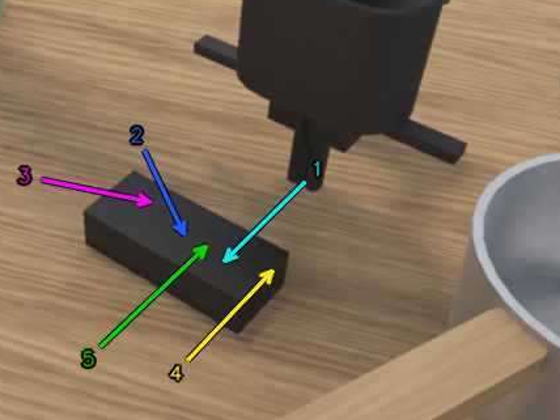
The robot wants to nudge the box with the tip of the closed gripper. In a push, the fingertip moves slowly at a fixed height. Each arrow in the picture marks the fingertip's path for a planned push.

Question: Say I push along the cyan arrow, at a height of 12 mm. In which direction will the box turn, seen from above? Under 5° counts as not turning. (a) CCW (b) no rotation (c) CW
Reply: c
